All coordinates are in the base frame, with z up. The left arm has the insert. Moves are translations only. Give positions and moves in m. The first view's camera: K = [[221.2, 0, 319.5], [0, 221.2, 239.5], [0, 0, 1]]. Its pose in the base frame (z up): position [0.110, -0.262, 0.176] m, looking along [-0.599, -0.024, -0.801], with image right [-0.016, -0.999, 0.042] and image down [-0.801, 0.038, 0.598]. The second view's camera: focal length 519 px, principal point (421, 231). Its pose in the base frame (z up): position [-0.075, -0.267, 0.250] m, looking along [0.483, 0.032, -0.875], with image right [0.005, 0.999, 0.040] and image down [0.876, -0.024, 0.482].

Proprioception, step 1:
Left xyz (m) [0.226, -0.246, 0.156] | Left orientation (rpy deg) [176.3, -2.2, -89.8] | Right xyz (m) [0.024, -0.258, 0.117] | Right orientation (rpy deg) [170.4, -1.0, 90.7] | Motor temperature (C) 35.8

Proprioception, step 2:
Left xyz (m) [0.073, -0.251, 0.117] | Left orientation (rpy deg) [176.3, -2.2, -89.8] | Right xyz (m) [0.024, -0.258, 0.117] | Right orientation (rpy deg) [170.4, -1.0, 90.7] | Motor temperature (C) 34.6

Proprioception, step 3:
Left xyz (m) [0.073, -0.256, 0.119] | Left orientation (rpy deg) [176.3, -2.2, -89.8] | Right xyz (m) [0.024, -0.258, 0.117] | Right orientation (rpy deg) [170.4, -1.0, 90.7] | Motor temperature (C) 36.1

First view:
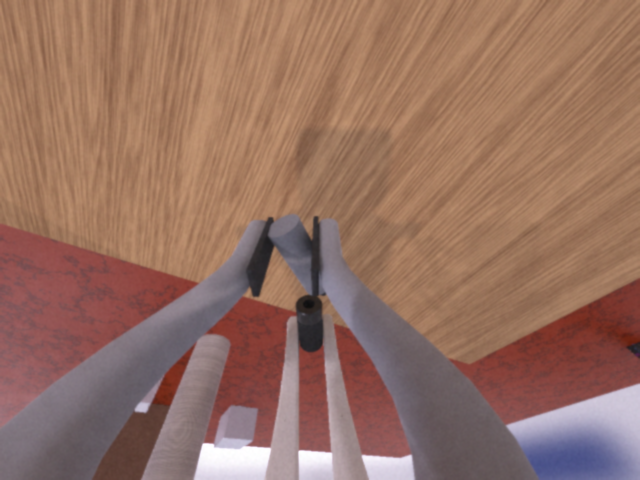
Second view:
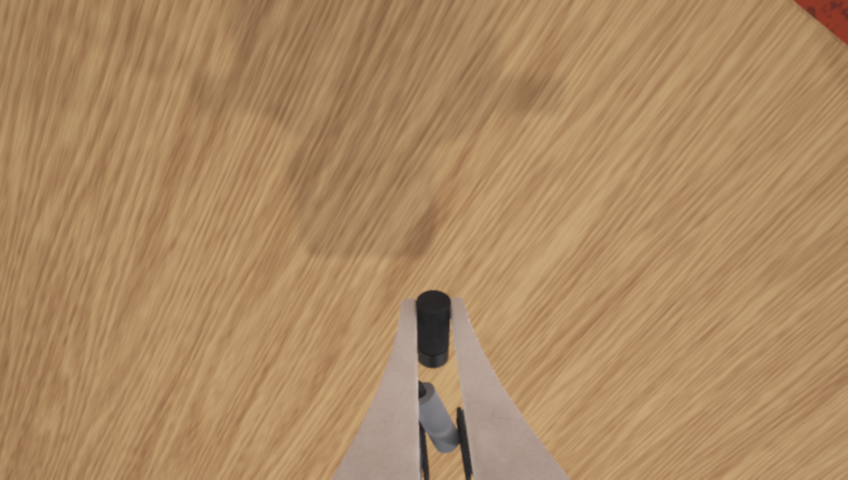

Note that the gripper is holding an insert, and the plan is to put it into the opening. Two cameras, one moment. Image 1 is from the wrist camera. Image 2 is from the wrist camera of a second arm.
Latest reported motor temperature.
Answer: 36.1 C
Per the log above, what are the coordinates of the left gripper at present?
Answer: [0.073, -0.256, 0.119]
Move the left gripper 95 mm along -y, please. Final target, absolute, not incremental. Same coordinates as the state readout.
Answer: [0.073, -0.351, 0.119]
